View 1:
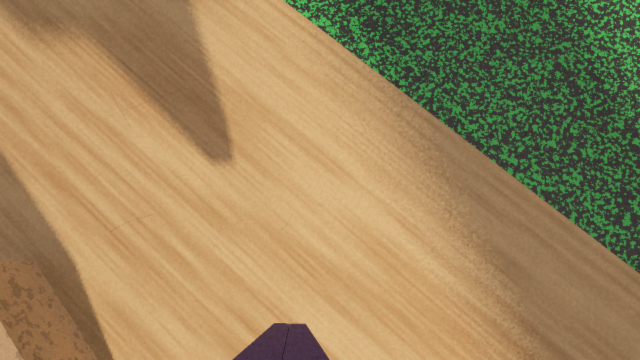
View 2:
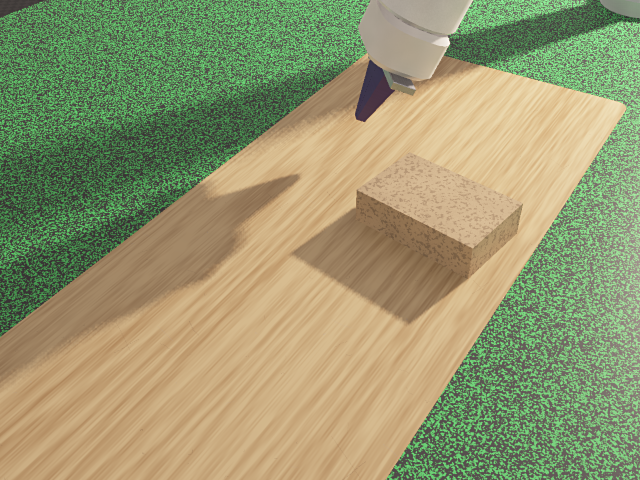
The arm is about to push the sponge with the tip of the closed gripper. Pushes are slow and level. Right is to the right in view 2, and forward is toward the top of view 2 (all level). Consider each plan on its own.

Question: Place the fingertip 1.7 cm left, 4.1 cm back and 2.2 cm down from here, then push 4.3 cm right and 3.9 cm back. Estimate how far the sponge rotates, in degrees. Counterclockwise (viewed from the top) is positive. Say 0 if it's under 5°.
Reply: 0

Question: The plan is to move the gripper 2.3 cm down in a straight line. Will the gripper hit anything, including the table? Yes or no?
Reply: No

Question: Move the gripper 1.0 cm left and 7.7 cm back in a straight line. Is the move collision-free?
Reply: Yes.

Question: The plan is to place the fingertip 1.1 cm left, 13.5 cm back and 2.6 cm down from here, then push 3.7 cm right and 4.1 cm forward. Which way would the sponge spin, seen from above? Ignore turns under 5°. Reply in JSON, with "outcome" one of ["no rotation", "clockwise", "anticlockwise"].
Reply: {"outcome": "clockwise"}

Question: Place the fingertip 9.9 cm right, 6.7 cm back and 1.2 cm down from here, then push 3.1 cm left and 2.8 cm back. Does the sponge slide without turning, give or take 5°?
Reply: Yes

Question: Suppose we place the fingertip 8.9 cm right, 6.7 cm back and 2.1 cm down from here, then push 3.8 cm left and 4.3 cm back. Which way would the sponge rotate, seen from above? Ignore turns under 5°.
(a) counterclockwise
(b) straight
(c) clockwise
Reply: b

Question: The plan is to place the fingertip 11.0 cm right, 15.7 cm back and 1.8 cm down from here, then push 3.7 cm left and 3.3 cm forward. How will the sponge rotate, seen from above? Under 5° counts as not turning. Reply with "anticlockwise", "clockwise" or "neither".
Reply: neither

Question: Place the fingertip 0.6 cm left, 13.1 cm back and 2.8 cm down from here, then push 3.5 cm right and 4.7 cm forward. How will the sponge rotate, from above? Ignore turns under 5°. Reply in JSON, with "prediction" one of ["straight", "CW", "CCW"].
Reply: {"prediction": "CW"}

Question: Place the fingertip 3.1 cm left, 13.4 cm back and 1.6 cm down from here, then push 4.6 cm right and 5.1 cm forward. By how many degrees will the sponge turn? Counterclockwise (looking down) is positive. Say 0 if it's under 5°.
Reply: -26

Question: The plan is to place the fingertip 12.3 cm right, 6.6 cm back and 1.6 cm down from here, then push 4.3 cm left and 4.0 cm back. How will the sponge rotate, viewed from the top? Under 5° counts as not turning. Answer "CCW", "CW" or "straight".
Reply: CW

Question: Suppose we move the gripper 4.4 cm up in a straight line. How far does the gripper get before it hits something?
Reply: All the way
